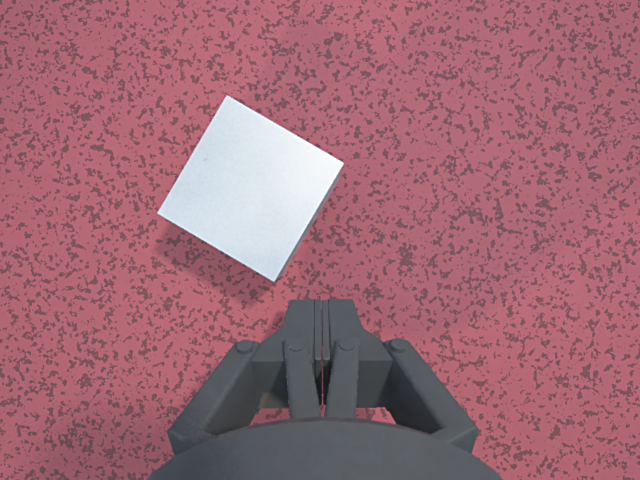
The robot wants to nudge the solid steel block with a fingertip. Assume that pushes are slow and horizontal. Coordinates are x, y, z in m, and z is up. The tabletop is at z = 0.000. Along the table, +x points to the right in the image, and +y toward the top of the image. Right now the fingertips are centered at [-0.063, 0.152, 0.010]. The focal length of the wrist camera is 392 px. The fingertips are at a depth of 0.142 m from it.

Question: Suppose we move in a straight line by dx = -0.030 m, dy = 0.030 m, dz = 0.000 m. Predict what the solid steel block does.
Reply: It slides, and turns clockwise by about 35° (seen from above).

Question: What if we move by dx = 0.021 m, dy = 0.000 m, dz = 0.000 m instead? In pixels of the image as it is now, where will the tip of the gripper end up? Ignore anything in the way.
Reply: [379, 321]

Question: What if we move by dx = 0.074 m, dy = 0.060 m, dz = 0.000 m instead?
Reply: [525, 154]
